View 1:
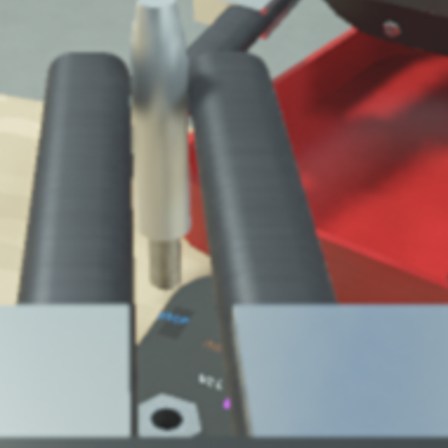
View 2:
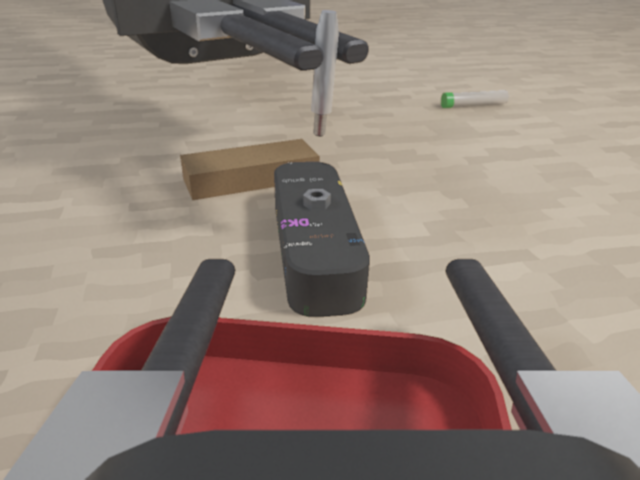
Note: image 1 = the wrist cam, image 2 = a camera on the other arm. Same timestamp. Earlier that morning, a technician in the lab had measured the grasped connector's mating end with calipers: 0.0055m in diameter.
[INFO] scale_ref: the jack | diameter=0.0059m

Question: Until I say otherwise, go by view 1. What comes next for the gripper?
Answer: Swing the grasped connector's back end 2° right and 2° closer to the camera, pivoting on its leading end. Shift the grasped connector 0.1 cm right. Then slide it straight in.
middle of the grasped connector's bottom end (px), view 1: (165, 284)
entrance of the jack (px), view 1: (166, 419)
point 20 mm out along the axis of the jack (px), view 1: (168, 326)
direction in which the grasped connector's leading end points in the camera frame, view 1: [0.04, 0.94, 0.35]
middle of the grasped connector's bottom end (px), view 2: (319, 135)
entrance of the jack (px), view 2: (317, 194)
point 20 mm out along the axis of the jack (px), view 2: (317, 154)
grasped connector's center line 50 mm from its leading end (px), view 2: (329, 11)
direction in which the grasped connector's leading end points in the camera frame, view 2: [-0.08, 0.83, 0.56]
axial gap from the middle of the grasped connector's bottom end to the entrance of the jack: 2.9 cm
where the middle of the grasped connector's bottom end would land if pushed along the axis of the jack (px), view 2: (317, 193)
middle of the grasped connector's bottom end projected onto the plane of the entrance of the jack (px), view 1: (162, 420)
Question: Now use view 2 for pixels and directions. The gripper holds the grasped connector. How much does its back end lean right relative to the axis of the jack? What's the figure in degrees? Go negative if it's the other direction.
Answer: 3
